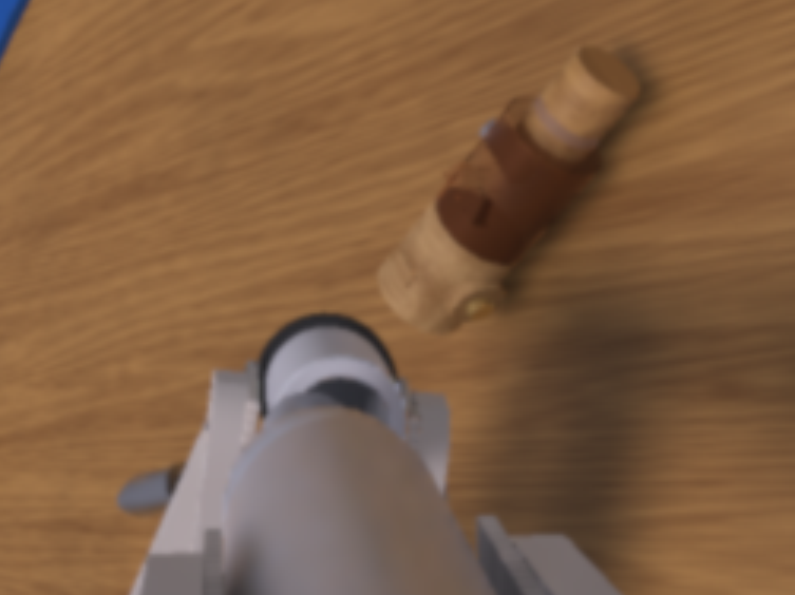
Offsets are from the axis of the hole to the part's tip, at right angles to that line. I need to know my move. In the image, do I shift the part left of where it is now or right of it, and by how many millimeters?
Right of it, 5 mm
